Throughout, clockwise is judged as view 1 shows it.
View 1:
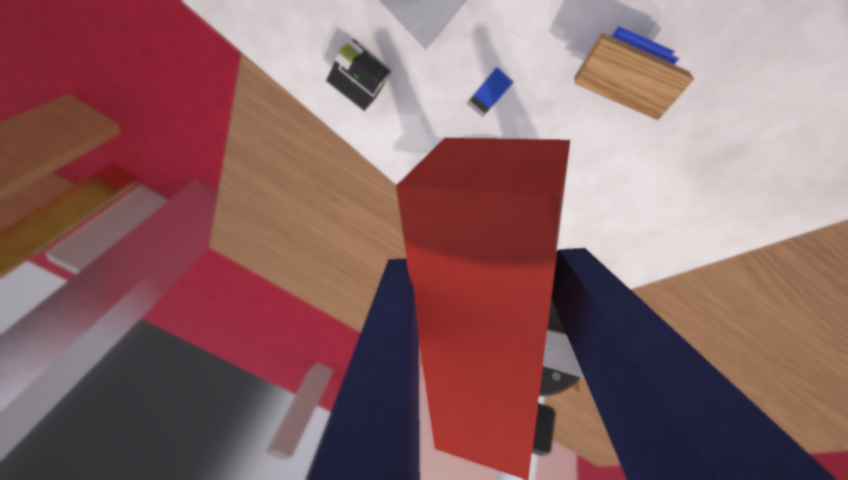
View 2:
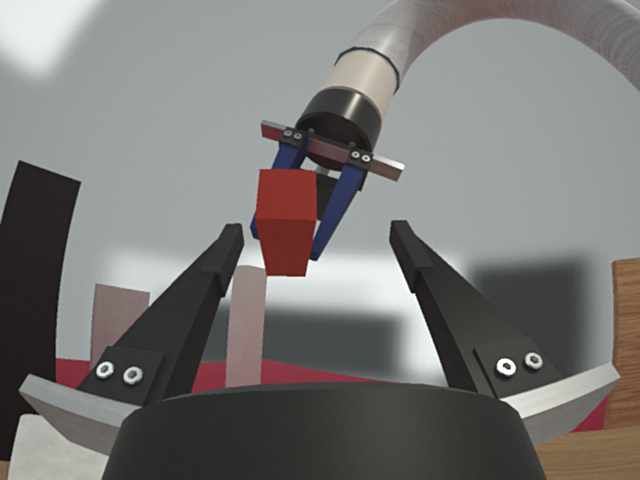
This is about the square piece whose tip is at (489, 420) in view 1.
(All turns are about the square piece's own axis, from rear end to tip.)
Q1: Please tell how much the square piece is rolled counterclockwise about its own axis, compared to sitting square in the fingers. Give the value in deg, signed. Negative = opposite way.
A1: -22
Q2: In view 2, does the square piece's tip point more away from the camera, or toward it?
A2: toward
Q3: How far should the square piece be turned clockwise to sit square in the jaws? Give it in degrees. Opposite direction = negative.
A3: -22
